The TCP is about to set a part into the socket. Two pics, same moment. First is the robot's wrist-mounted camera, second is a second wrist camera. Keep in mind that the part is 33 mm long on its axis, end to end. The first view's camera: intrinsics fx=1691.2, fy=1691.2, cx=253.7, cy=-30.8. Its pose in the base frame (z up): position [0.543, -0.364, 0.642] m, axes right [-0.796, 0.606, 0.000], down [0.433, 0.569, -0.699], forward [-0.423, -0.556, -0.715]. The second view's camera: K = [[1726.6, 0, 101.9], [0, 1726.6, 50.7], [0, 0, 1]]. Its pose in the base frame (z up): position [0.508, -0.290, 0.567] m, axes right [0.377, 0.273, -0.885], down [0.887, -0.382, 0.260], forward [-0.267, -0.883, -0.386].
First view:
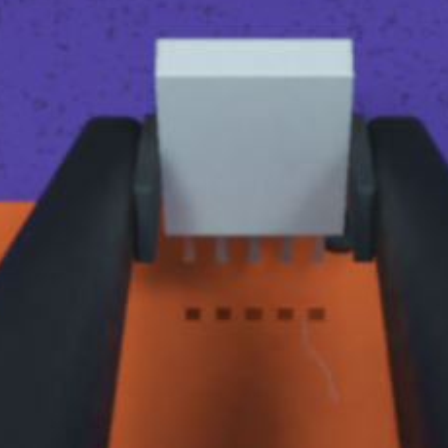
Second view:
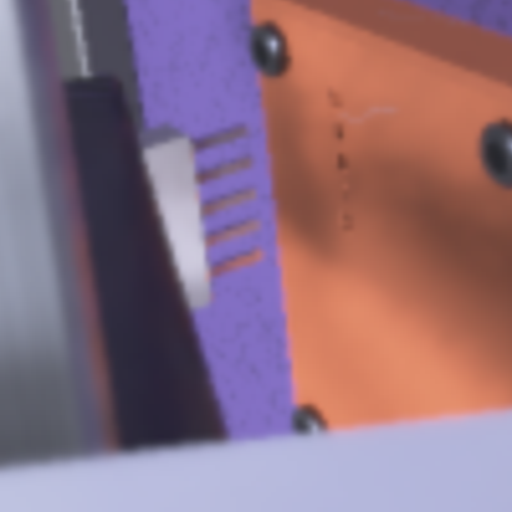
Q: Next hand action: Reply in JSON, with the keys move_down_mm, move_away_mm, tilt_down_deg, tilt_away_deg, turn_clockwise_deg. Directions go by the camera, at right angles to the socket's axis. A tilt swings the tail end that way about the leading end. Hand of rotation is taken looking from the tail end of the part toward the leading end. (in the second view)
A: {"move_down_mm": 0.0, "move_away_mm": 0.0, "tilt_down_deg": 0, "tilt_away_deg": 0, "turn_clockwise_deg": 0}
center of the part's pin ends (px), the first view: (254, 258)
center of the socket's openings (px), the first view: (254, 312)
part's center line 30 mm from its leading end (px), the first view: (254, 79)
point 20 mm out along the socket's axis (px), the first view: (254, 207)
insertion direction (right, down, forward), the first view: [0.00, 0.70, 0.72]
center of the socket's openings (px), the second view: (340, 161)
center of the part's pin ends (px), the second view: (253, 191)
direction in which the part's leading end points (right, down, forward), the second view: [0.88, -0.26, 0.39]
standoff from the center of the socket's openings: 0.0108 m
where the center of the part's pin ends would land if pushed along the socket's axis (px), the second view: (340, 161)
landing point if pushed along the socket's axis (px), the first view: (254, 313)
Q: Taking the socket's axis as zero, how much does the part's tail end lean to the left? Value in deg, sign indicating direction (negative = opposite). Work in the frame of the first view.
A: 0
